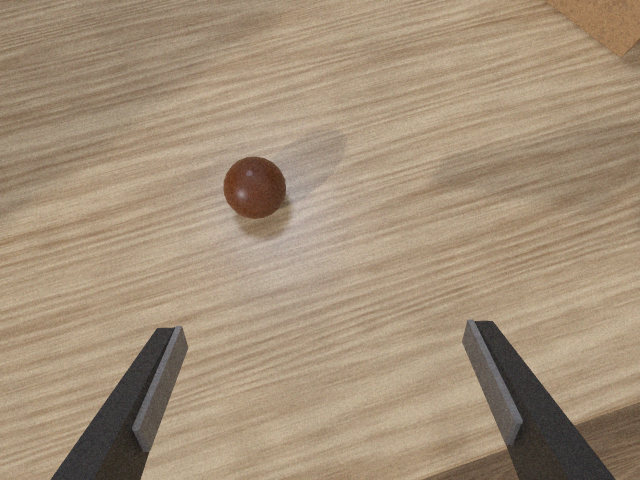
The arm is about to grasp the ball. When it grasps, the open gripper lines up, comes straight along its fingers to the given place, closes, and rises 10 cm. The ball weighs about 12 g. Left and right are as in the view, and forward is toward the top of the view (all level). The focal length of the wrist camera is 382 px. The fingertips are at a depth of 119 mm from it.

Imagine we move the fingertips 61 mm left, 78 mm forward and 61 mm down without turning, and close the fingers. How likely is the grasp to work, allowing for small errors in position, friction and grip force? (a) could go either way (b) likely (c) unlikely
a
